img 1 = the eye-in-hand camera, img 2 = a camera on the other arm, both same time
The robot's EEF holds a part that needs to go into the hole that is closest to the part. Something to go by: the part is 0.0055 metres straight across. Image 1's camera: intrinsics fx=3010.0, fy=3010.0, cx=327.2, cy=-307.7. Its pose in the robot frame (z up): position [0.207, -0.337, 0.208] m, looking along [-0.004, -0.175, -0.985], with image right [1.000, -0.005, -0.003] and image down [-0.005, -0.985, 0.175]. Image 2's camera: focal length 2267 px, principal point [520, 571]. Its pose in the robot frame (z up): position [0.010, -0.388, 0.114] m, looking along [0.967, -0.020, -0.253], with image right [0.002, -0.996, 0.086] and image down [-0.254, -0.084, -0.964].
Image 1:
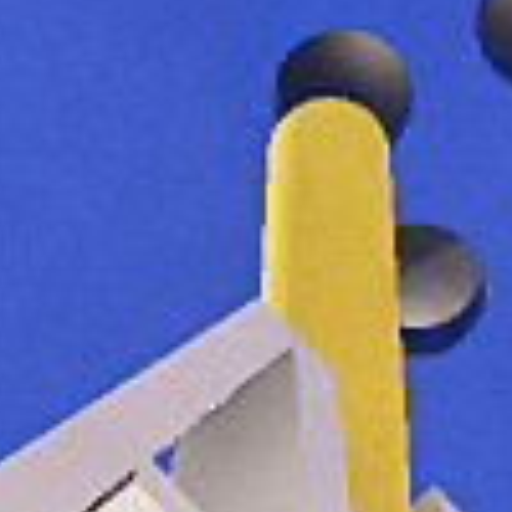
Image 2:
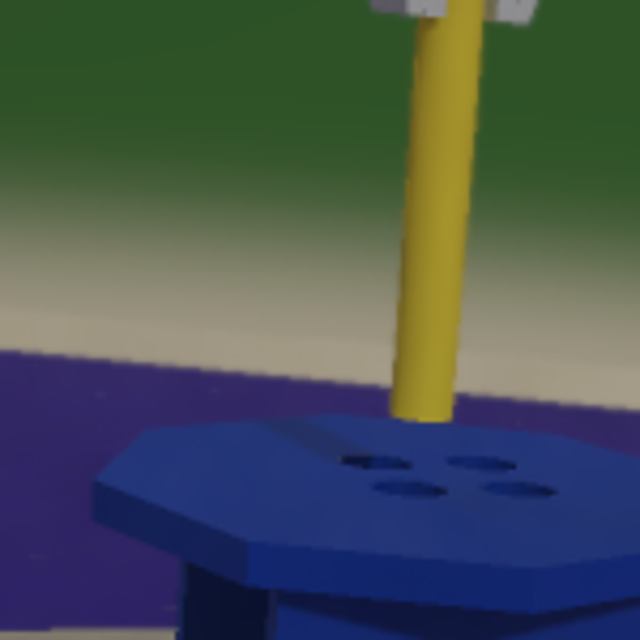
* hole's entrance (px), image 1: [343, 97]
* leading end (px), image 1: [329, 155]
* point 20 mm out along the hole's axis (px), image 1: [345, 245]
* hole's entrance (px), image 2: [408, 487]
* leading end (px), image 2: [421, 415]
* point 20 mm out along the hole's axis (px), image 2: [425, 263]
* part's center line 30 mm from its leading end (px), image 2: [447, 67]
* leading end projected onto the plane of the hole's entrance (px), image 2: [415, 490]
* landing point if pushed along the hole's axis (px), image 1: [329, 110]
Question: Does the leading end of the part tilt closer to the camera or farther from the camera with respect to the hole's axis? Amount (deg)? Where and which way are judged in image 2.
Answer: 0°
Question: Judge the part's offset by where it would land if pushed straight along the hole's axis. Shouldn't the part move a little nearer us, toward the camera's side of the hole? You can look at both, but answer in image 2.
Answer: No
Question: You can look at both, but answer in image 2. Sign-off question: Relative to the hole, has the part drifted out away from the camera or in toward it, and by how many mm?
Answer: In toward the camera, 0.7 mm
